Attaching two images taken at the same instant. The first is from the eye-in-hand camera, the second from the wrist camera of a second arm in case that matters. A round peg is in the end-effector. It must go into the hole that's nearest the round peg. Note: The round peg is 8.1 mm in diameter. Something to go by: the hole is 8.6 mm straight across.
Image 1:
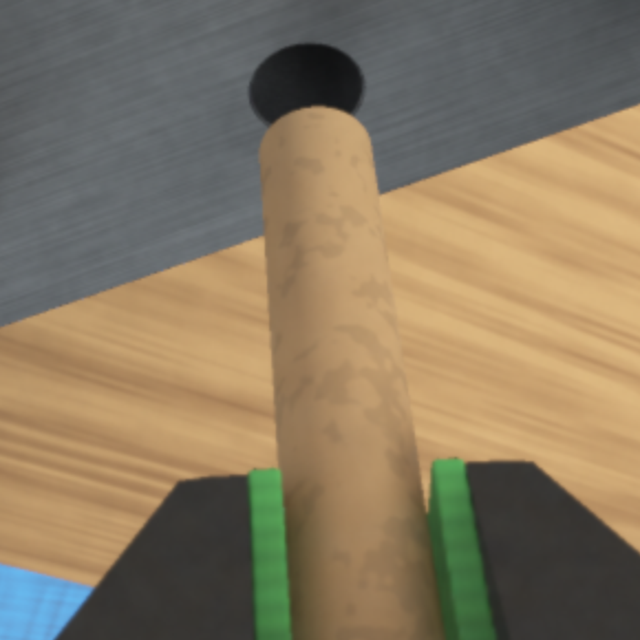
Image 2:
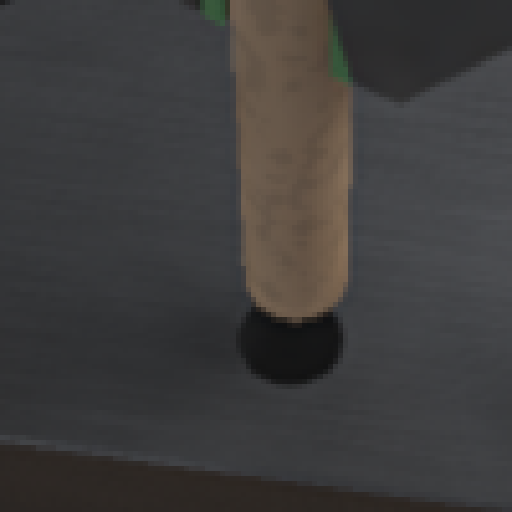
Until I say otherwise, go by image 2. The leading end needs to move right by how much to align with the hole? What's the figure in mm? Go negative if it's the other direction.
-0.4
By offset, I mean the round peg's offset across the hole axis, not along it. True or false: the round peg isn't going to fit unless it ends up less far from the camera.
True
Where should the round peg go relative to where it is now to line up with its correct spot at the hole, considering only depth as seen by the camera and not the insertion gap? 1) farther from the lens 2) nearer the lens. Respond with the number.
2
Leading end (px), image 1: (315, 152)
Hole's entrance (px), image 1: (307, 91)
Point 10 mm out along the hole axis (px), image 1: (317, 173)
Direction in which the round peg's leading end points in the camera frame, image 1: [-0.08, -0.62, 0.78]
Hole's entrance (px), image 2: (290, 337)
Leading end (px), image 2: (296, 274)
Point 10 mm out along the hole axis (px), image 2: (290, 277)
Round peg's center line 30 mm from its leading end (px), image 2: (292, 55)
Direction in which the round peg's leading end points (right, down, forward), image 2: [-0.01, 0.49, 0.87]
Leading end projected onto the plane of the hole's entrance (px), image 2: (295, 327)
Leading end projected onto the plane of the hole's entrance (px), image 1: (306, 80)
